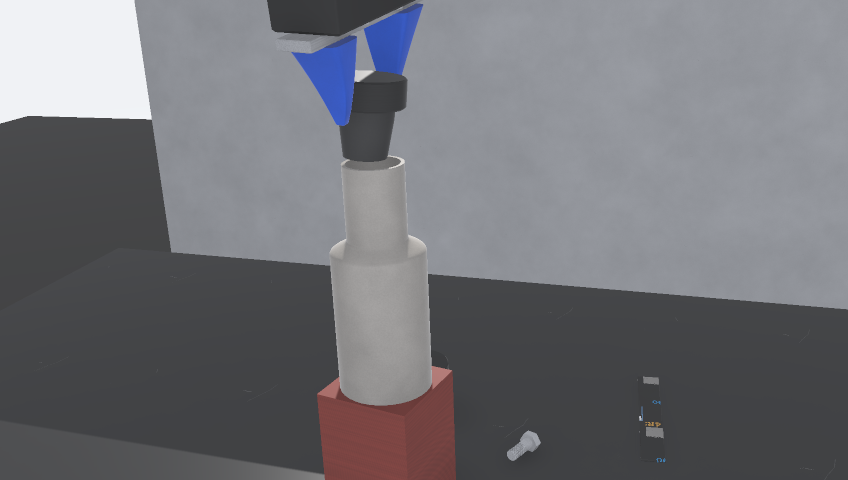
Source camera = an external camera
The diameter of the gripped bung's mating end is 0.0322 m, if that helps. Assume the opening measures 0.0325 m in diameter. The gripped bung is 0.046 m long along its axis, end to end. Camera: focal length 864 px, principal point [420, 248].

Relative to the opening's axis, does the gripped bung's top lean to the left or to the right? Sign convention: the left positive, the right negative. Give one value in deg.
-5
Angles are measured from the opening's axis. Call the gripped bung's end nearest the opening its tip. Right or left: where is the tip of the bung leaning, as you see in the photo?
left
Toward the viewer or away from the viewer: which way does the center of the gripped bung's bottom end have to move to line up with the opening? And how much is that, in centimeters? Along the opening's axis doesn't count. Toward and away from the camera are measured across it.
Can't tell exactly from this view: probably between 1.1 cm toward and 0.0 cm. I'd look again from closer, or from another side.
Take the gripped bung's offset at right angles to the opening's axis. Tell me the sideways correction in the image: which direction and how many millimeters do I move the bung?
Right, 4 mm
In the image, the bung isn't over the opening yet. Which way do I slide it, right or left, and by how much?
Right, 4 mm
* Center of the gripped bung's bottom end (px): [365, 156]
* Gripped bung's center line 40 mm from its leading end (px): [367, 86]
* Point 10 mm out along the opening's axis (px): [371, 145]
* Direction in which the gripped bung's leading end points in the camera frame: [-0.05, 0.94, 0.34]
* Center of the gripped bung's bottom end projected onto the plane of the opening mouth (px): [365, 161]
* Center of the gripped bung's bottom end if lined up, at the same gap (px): [372, 157]
